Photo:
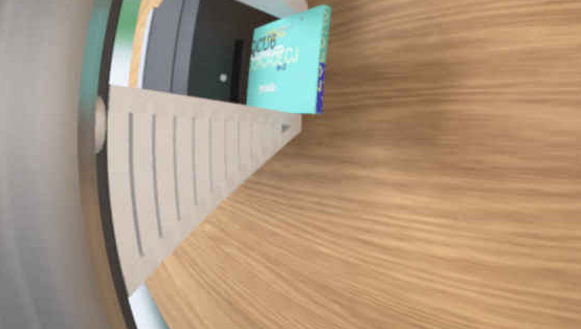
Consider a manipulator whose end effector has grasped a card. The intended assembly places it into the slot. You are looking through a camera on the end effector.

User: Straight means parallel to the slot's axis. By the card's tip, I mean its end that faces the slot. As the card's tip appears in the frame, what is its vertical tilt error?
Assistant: Tip tilted up
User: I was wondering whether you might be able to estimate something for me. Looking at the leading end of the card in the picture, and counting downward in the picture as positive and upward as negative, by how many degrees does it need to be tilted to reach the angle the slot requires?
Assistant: +2°
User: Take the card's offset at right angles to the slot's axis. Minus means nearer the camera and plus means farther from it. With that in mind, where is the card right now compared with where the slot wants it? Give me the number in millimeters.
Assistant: +2.0 mm
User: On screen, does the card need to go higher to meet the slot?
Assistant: No
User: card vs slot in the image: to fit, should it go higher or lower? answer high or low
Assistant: low
